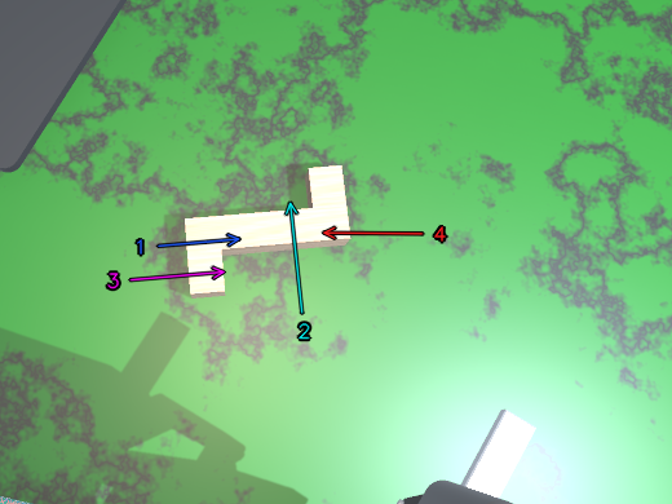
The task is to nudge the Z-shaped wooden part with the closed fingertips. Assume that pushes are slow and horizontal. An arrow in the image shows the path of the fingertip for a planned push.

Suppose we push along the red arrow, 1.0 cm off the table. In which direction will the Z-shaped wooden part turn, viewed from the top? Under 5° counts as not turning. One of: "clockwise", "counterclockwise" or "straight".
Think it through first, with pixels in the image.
The push goes from [422, 233] to [324, 232].
In the image, it goes mostly left.
The center of mass is at [266, 232].
The push's line passes through the center of mass.
Pushing left, through the center of mass, slides it with almost no turn.
Answer: straight
